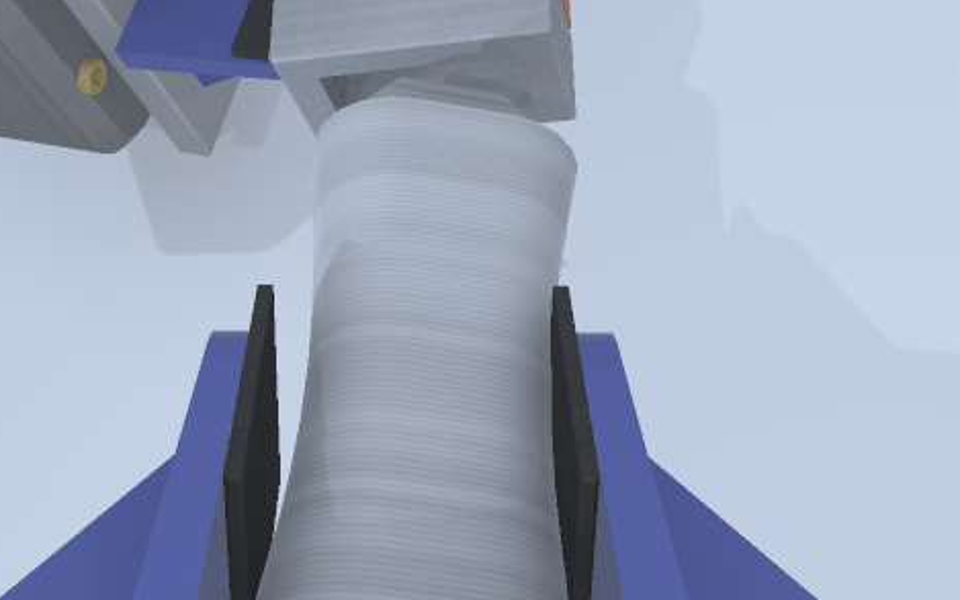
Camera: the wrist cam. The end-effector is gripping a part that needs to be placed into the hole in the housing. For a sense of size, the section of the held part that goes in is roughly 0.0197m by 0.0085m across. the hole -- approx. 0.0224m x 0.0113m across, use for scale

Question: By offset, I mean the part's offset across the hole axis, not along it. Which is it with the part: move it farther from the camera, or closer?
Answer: Move it farther from the camera, 2.3 mm.
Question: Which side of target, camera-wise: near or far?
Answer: Near.
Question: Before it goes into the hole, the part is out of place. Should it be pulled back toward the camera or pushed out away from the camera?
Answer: Pushed out
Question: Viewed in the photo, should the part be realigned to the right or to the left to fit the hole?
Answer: Left
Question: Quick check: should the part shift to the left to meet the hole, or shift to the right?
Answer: It should shift to the left.
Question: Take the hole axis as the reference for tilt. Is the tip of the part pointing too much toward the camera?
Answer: No
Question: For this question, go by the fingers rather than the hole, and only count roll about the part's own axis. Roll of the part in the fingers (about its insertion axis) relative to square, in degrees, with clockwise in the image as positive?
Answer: 10°
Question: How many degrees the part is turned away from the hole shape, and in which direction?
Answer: 23° clockwise
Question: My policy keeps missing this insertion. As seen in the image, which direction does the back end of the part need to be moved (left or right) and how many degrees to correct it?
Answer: Right, 3 degrees
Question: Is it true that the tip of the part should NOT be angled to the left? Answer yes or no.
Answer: no
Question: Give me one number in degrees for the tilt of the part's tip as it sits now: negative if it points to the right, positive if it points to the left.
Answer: -3°
